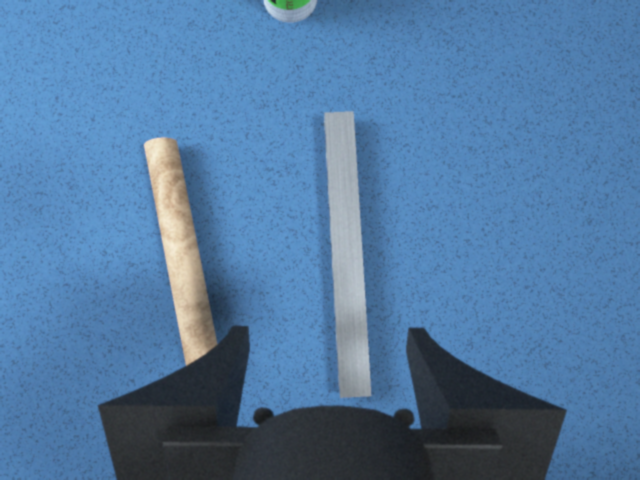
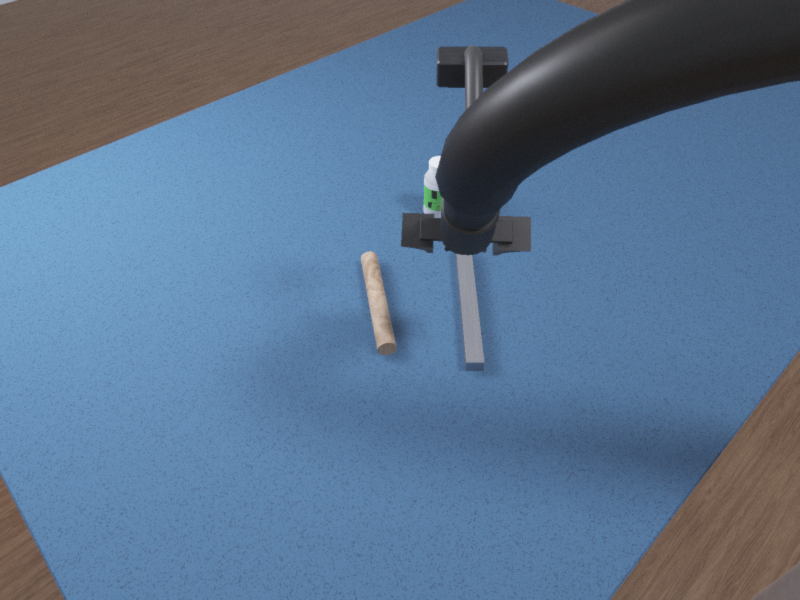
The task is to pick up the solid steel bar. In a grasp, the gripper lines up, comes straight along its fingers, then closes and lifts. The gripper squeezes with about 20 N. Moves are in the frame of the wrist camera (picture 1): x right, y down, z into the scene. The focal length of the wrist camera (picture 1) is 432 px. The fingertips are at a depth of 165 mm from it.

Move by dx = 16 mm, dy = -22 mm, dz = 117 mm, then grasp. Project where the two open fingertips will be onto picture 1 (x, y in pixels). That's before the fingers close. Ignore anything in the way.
(303, 262) and (395, 263)

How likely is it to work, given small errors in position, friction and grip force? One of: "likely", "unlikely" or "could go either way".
unlikely

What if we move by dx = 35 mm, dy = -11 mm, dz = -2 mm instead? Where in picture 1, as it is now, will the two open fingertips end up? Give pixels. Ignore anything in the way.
(342, 308) and (501, 310)

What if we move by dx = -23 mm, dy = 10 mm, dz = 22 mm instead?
(204, 349) and (343, 350)

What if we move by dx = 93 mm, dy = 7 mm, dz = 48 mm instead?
(454, 329) and (576, 330)

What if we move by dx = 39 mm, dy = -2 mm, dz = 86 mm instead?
(341, 300) and (445, 301)

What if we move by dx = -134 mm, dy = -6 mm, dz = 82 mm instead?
(38, 294) and (143, 295)

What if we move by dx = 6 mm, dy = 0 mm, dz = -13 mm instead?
(260, 345) and (431, 347)

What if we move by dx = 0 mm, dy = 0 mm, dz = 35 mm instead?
(261, 320) and (391, 321)

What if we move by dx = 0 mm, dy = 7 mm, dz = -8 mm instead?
(245, 360) and (411, 362)
